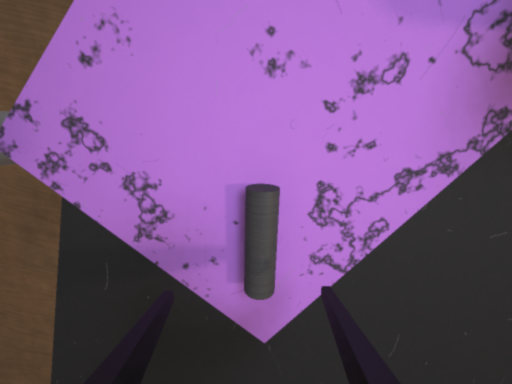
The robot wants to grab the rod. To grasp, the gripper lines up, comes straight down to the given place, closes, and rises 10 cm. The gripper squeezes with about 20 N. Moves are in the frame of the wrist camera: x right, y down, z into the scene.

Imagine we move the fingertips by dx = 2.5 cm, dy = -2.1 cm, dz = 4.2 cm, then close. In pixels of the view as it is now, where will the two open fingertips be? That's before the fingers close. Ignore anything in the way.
[224, 243] and [338, 240]

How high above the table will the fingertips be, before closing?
1.1 cm

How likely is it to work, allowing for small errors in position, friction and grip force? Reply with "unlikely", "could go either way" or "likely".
likely
